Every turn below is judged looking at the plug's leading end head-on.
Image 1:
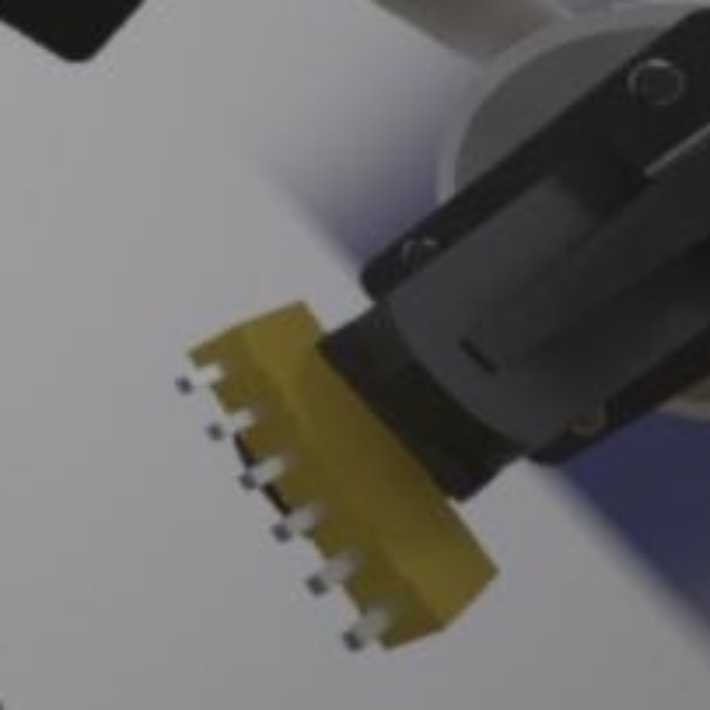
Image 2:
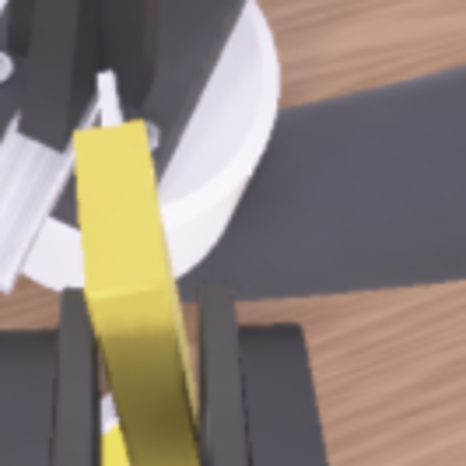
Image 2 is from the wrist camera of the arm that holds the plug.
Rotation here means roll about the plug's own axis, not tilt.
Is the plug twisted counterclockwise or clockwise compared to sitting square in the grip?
Clockwise
